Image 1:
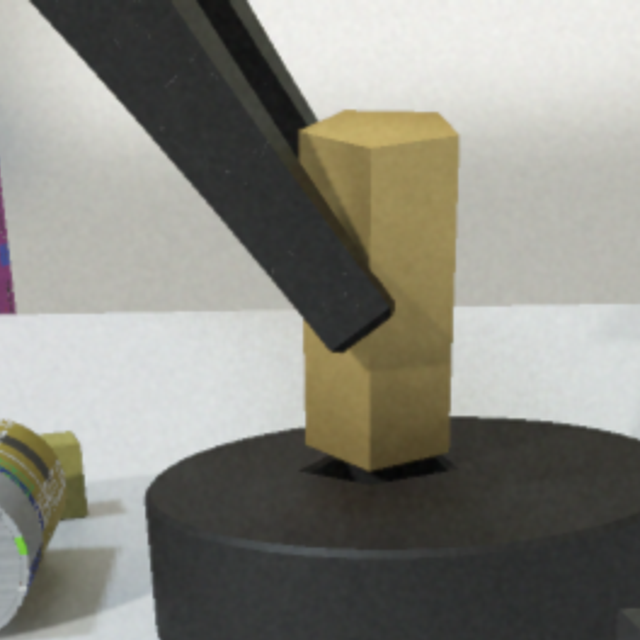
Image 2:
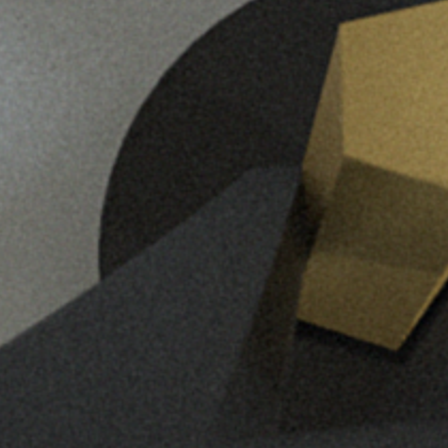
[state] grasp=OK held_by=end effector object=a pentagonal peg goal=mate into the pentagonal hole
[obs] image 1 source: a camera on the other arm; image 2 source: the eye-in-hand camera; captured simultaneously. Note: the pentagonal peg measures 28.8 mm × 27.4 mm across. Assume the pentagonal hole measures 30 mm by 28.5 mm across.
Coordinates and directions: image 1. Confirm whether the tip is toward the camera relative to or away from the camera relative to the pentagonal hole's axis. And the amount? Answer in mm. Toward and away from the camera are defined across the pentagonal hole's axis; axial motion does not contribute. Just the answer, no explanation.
away, 0.4 mm
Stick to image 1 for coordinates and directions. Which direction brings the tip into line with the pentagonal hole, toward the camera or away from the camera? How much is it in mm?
toward, 0.4 mm
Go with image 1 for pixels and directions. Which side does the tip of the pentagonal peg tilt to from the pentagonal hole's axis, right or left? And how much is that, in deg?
left, 2°
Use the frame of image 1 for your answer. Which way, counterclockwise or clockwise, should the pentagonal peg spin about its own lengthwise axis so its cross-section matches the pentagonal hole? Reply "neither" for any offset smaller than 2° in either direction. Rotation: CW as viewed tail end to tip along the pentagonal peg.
neither
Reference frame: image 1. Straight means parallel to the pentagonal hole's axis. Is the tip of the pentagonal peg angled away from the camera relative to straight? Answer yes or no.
yes
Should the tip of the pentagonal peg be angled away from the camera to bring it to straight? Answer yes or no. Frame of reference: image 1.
no
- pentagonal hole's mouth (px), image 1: (380, 463)
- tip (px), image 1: (379, 438)
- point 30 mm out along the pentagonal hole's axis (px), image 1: (375, 313)
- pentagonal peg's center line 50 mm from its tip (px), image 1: (381, 187)
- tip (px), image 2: (364, 265)
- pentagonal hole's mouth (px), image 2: (368, 273)
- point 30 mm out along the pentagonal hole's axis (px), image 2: (361, 217)
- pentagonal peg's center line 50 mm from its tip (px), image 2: (424, 131)
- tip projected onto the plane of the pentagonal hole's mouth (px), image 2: (365, 273)
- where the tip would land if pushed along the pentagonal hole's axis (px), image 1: (380, 463)
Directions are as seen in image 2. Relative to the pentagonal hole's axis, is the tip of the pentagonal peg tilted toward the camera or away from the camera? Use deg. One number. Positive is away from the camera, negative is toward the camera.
-3
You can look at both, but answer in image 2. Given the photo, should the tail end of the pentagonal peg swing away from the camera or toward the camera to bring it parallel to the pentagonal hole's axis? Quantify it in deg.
toward, 3°
